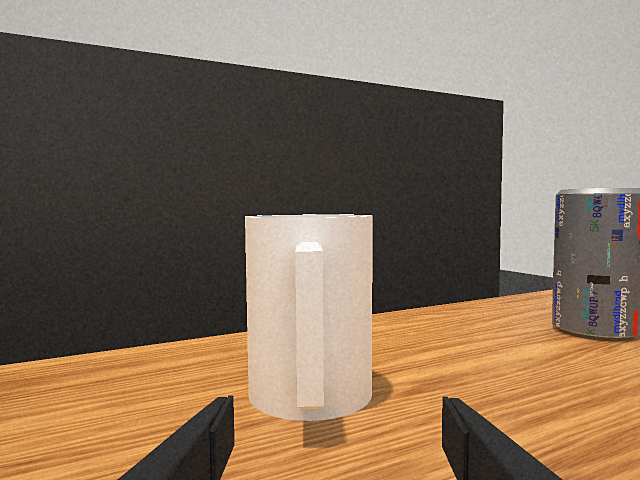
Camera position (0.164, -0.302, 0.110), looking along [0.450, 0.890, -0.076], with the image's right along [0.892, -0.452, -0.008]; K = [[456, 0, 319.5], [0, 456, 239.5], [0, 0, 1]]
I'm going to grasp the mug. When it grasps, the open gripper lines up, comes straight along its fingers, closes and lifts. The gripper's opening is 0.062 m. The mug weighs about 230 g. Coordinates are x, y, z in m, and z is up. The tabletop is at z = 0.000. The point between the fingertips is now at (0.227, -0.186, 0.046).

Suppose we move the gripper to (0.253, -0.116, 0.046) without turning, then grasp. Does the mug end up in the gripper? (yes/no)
yes
